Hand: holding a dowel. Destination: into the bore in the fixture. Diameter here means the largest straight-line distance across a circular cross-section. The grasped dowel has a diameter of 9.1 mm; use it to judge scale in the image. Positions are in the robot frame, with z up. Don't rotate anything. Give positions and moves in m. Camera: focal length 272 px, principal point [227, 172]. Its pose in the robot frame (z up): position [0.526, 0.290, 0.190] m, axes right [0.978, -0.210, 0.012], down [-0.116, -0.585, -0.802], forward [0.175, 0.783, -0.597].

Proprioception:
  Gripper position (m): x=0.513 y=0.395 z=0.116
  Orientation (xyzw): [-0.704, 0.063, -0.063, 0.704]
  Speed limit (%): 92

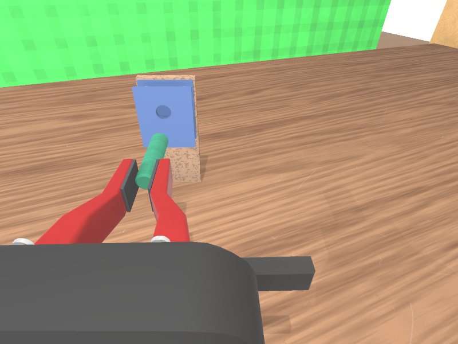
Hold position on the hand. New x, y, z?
x=0.513 y=0.395 z=0.116
